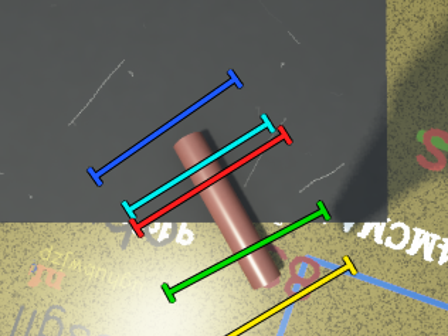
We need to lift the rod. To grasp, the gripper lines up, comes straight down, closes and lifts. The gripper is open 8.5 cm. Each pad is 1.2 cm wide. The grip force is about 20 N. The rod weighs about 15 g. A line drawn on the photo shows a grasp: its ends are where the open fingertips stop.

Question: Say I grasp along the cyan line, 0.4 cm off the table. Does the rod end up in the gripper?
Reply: Yes.
